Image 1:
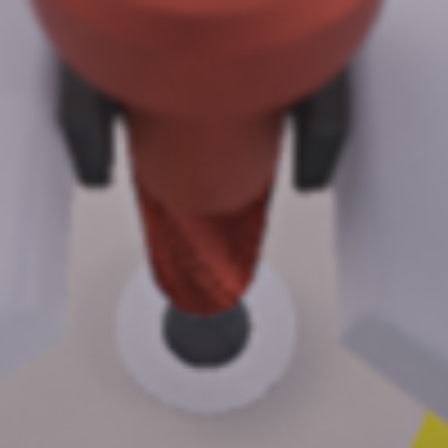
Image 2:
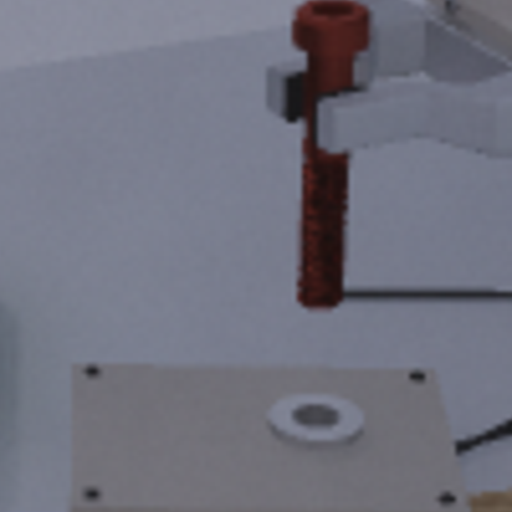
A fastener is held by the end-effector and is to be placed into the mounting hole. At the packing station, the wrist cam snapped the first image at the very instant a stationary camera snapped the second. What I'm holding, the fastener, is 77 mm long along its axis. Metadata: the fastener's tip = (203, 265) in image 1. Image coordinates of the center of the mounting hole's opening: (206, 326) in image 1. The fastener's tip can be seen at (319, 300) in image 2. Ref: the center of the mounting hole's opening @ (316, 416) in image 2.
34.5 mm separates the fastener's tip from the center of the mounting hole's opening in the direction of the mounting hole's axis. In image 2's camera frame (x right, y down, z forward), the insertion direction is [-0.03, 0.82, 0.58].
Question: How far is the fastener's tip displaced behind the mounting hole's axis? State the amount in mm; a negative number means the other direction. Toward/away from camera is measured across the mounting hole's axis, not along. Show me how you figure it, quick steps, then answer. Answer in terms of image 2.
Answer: Leading end at (319, 300), mounting hole at (316, 416)
Gap along the axis ≈ 34.5 mm
Pushed straight in, it lands at (311, 418)
Its miss has a component of 2.9 px toward the viewer
Scale that way ≈ 1.82 px/mm
Offset = 2.9 / 1.82 = 1.6 mm
Final answer: -1.6
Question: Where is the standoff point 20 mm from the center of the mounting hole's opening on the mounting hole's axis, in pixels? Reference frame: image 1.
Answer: (207, 304)
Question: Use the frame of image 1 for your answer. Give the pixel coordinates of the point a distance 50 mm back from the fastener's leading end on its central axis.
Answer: (205, 90)
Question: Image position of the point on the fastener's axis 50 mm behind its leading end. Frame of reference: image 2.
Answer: (327, 116)
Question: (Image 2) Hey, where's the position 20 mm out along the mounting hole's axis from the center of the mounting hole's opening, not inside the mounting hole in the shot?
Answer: (321, 348)
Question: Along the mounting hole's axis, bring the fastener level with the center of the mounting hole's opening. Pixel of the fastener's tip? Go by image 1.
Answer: (202, 312)
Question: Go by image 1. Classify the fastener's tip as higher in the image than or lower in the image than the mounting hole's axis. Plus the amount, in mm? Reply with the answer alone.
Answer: higher, 2.0 mm
